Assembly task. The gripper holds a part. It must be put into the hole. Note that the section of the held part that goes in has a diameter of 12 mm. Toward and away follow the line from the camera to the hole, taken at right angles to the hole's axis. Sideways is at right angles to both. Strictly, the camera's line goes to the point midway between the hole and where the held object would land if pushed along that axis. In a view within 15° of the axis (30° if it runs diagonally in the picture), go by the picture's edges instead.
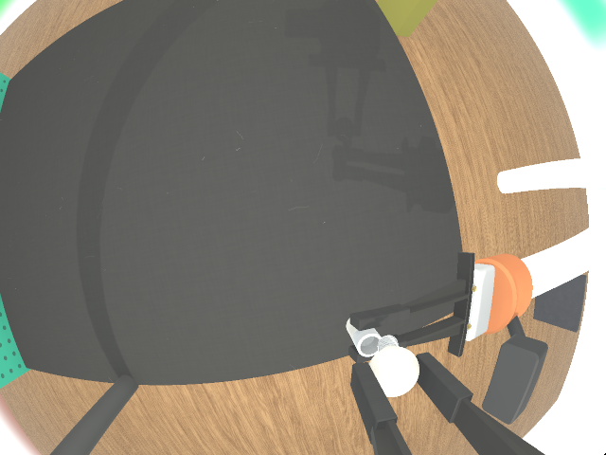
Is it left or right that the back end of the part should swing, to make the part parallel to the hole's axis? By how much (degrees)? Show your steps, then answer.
Leading end at (387, 343)
30 mm back along its center line: (393, 375)
If it were straight, that would be at (408, 370)
The difference has a component of 15.3 px left
At about 2.18 px/mm, that's 15.3 / 2.18 = 7.0 mm
Its back end leans asin(7.0 / 30) = 13° that way, so its leading end points right
Answer: 13° right

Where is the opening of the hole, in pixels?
(370, 345)

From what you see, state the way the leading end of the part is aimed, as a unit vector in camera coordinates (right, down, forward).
[0.23, -0.06, 0.97]

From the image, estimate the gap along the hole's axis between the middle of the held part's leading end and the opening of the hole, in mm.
7.8

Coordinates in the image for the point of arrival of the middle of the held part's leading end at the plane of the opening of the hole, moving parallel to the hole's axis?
(383, 337)
